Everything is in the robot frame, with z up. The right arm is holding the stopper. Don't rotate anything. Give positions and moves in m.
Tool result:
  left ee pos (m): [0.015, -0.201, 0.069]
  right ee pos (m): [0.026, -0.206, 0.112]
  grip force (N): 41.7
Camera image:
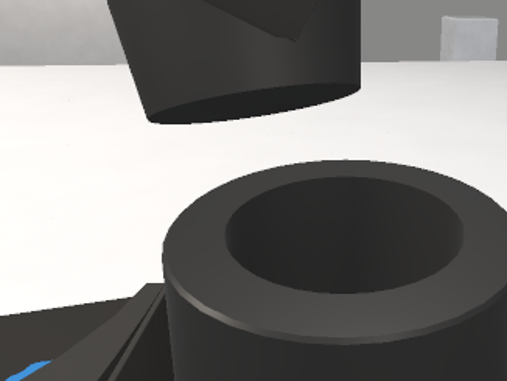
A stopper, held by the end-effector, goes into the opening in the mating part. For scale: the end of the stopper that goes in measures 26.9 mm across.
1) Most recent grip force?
41.7 N

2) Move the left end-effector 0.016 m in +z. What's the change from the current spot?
[0.000, 0.000, 0.016]
